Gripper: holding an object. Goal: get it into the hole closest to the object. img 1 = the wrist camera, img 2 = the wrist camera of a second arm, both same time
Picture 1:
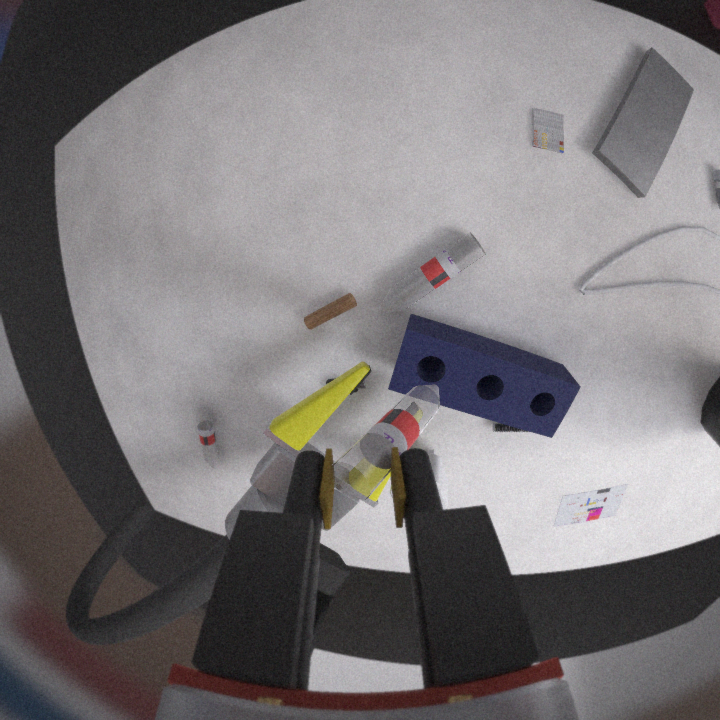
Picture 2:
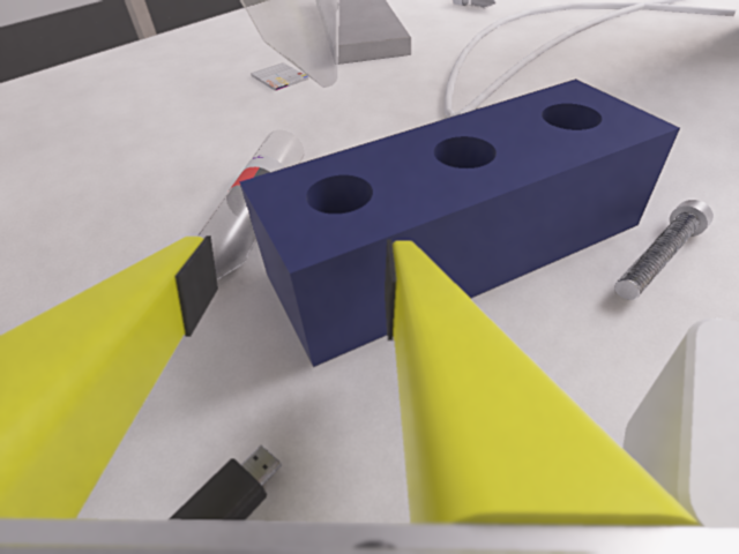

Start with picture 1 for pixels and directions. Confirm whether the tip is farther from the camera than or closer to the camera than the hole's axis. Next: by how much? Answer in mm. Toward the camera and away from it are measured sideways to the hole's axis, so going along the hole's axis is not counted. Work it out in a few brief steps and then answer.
Picture 1: tip at x=435, y=388, hole at x=431, y=369
Picture 2: tip at x=328, y=80, hole at x=339, y=193
Let g be the gap along the axis, d the offset away from picture 1's camera, and s the offset to the right in picture 1
s ≈ 2.8 mm
In picture 1 it looks 10.8 mm out along the axis: 0.41 g + 0.91 d - 0.01 s = 10.8
In picture 2 it looks 27.8 mm out along the axis: 0.82 g - 0.46 d + 0.34 s = 27.8
Solving: g = 31.5 mm, d = -2.3 mm
So: Closer, 2.3 mm
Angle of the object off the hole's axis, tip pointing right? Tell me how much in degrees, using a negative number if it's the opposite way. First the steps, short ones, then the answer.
Tip at x=435, y=388
50 mm back along its center line: x=395, y=433
If it were straight, that would be at x=432, y=440
The difference has a component of 38.4 px left
At about 2.19 px/mm, that's 38.4 / 2.19 = 17.5 mm
Its back end leans asin(17.5 / 50) = 20° that way, so its tip points right
So: +20
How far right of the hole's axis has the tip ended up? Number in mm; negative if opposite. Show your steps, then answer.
Tip at x=435, y=388, hole at x=431, y=369
Gap along the axis ≈ 31.4 mm
Pushed straight in, it lands at x=435, y=366
Its miss has a component of 4.2 px right
Scale that way ≈ 1.48 px/mm
Offset = 4.2 / 1.48 = 2.8 mm
So: +2.8
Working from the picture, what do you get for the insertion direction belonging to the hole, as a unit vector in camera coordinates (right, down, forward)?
[0.22, -0.39, 0.90]
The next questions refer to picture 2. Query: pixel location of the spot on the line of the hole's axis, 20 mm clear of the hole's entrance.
x=331, y=130
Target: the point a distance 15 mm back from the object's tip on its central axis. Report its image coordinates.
x=303, y=26
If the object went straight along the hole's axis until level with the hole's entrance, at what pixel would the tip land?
x=341, y=186
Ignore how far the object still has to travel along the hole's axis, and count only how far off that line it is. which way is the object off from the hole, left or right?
right
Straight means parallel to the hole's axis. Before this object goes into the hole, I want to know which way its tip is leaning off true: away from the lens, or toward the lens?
Away from the lens
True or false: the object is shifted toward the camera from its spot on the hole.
False
